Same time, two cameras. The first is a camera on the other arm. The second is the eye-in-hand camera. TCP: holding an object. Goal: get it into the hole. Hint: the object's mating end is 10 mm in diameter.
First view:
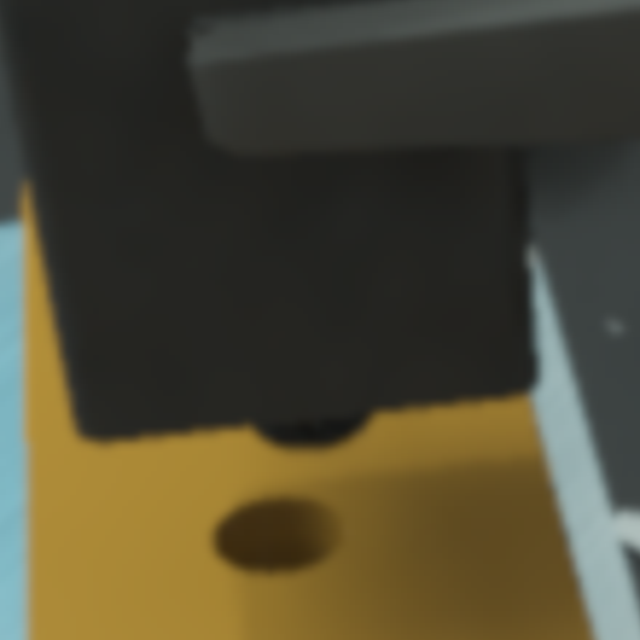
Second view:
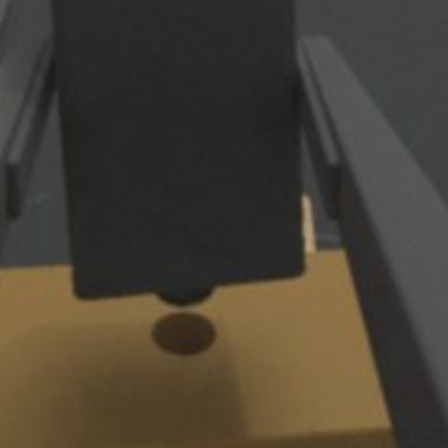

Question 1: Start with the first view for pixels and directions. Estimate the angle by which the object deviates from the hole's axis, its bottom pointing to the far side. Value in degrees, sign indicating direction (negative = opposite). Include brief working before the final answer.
Bottom at (311, 415)
30 mm back along its center line: (264, 65)
If it were straight, that would be at (265, 53)
The difference has a component of 11.2 px to the near side
At about 6.68 px/mm, that's 11.2 / 6.68 = 1.7 mm
Its top leans asin(1.7 / 30) = 3° that way, so its bottom points to the far side
=> 3
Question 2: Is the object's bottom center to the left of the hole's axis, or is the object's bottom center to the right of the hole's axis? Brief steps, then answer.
Bottom at (311, 415), hole at (278, 534)
Gap along the axis ≈ 11.1 mm
Pushed straight in, it lands at (325, 531)
Its miss has a component of 47.2 px right
Scale that way ≈ 12.77 px/mm
Offset = 47.2 / 12.77 = 3.7 mm
=> Right
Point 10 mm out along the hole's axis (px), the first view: (263, 430)
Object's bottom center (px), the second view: (184, 288)
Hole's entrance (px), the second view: (183, 332)
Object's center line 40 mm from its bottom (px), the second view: (170, 49)
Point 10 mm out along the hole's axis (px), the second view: (184, 279)
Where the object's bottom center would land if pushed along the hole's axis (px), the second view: (184, 349)
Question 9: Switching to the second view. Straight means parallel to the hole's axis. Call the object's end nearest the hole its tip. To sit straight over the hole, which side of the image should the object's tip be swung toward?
Left
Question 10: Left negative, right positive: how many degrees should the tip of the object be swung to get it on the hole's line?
-3°
